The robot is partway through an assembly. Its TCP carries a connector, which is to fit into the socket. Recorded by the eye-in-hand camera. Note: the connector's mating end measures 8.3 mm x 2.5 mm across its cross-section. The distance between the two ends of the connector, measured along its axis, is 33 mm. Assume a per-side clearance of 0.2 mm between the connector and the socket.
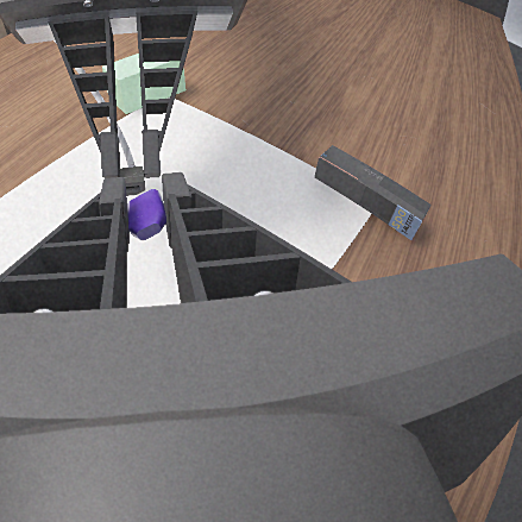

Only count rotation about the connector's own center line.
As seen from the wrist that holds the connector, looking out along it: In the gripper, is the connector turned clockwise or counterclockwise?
counterclockwise
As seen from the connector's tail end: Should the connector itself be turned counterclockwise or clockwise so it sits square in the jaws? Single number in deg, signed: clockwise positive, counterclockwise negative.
24
